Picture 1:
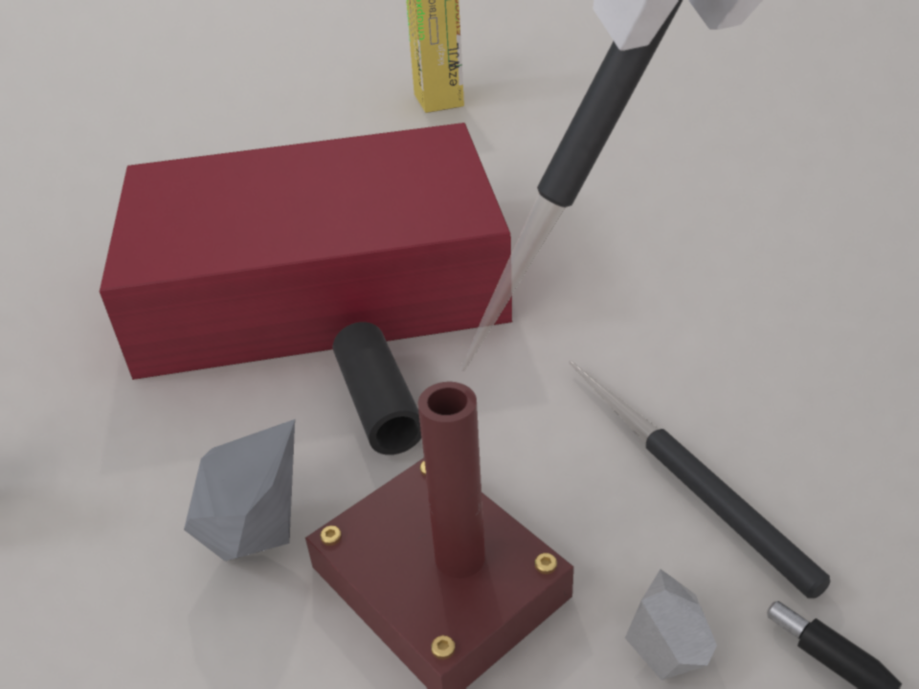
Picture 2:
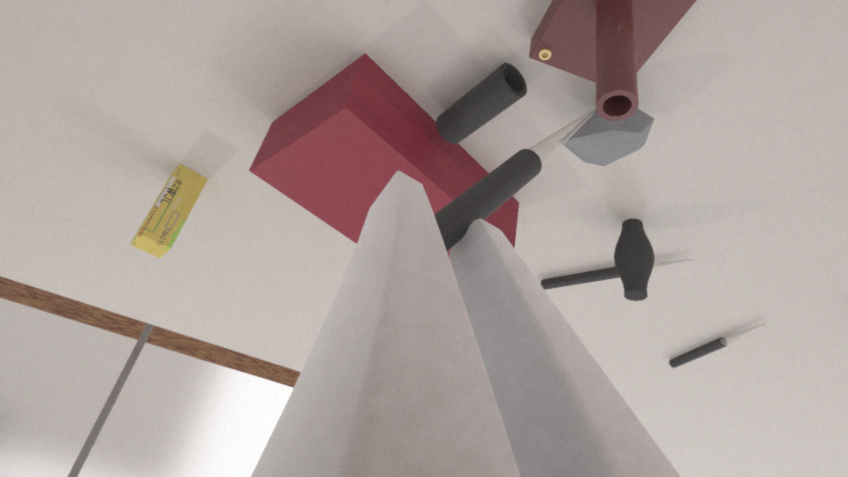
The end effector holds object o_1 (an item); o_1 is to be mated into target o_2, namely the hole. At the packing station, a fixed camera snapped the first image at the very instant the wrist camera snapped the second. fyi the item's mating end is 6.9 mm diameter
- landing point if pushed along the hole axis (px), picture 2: [593, 104]

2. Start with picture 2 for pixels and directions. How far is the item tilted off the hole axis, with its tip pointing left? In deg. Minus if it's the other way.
-22
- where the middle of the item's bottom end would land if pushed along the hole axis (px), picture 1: [462, 380]
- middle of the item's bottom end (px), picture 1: [462, 369]
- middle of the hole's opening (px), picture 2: [617, 106]
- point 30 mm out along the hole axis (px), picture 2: [619, 170]
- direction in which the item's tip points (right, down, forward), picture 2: [0.61, -0.48, 0.63]
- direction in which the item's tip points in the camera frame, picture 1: [-0.43, 0.83, 0.36]

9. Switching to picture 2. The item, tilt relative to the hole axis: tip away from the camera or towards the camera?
away

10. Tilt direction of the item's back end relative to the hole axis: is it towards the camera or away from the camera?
towards
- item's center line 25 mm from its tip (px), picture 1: [509, 281]
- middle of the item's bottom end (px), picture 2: [593, 111]
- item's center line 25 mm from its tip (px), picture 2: [561, 136]
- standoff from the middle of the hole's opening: 3.4 mm
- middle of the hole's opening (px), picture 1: [447, 401]

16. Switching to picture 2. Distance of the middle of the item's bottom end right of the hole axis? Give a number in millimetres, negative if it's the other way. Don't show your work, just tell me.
-8.0

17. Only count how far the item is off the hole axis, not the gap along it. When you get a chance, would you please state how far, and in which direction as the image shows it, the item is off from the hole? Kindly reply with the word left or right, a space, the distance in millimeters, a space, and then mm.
left 8.0 mm
